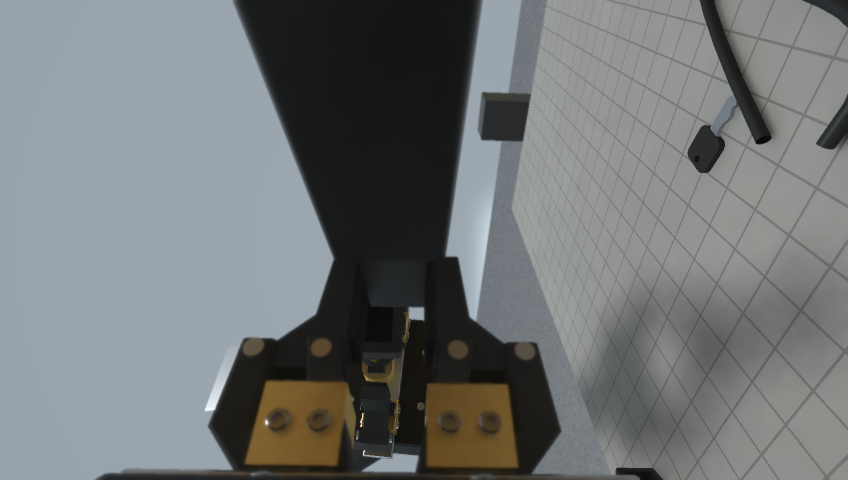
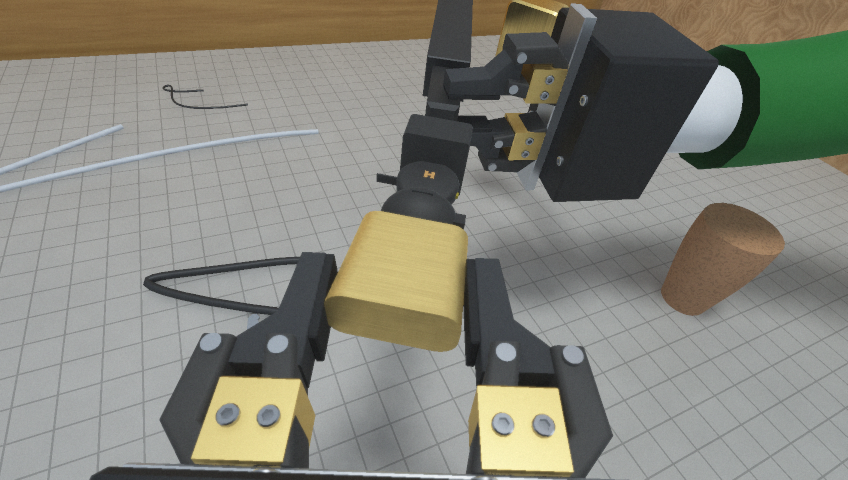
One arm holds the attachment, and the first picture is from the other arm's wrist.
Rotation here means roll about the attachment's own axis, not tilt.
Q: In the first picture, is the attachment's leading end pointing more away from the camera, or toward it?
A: toward
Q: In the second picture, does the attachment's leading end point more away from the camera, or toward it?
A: away
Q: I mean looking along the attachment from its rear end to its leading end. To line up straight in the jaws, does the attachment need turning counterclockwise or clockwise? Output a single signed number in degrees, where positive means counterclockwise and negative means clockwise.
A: 4.9
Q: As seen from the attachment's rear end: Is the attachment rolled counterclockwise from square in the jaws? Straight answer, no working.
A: no
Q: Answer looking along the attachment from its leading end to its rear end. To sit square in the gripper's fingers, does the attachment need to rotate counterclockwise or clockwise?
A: clockwise
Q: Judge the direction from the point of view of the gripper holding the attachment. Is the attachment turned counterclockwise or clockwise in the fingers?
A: clockwise
